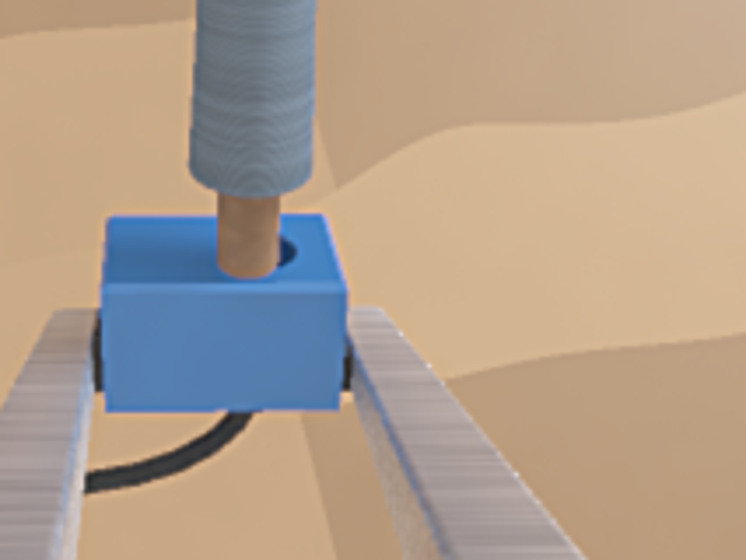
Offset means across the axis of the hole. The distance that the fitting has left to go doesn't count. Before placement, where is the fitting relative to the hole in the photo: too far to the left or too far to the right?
It's too far to the left.

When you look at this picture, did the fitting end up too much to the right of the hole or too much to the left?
left

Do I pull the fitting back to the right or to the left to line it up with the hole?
right

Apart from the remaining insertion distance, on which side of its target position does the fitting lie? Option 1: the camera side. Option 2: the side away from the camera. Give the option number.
1

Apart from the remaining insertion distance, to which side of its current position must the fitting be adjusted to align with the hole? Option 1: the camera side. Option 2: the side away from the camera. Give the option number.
2

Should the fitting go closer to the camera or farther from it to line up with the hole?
Farther
